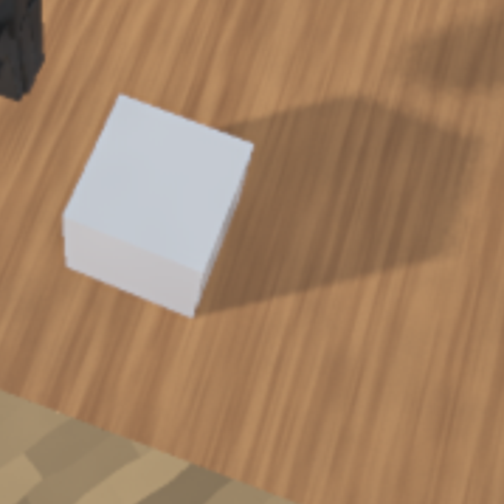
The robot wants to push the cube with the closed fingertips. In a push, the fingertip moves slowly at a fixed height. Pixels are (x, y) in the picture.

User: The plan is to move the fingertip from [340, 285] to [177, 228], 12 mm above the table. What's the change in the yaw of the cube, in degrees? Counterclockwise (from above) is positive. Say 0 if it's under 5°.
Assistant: 0
